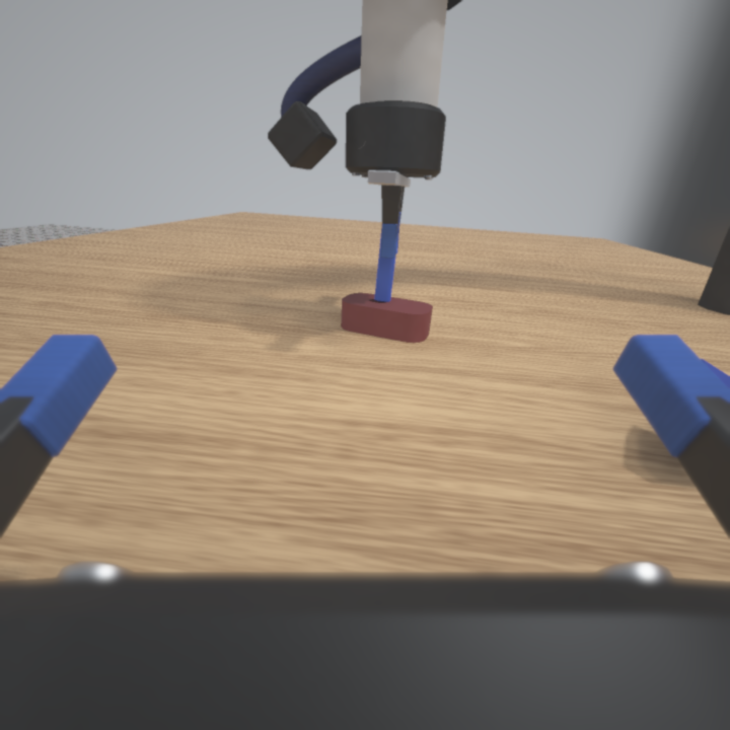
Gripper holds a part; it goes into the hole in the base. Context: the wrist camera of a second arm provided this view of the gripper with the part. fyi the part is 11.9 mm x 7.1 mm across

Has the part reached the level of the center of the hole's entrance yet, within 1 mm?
Yes
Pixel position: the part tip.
(382, 300)
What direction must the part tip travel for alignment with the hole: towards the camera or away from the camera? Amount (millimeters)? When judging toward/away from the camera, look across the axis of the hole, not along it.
Unclear from this view: probably between 4.0 mm towards and 8.0 mm away. A closer look or another angle would help.
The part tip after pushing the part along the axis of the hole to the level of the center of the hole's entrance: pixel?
(382, 301)
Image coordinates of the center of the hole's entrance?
(377, 301)
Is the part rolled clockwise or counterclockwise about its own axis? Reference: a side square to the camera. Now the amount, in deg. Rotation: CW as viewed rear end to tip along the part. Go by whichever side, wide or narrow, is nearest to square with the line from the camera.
Can't tell exactly from this view: probably between 15 deg clockwise and 15 deg counterclockwise. A closer look or another angle would help.
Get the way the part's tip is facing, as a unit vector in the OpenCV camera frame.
[-0.09, 0.89, 0.44]
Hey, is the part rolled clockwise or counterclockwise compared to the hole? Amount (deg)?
Can't tell exactly from this view: probably between 1 deg clockwise and 28 deg counterclockwise. A closer look or another angle would help.
